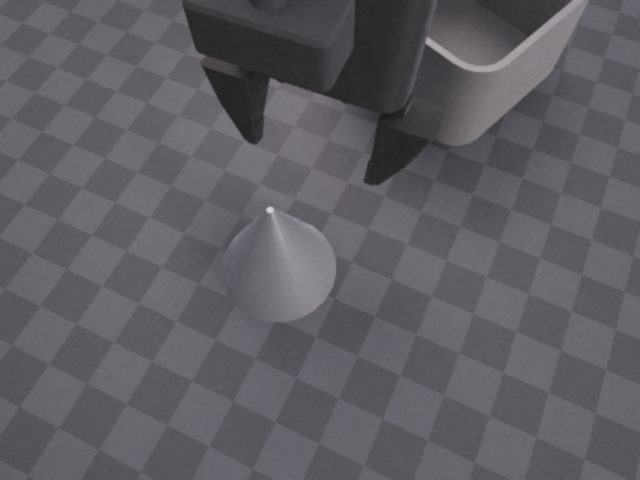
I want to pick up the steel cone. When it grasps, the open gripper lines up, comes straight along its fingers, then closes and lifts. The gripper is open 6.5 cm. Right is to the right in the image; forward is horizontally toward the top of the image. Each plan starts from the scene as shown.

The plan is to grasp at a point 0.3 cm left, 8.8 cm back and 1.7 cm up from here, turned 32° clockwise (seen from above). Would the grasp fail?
Yes

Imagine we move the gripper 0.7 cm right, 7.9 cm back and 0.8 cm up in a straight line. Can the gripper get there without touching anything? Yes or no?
No

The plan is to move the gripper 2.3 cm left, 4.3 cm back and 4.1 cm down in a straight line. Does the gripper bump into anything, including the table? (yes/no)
yes

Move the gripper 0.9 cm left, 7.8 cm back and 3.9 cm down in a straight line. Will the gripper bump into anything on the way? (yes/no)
yes
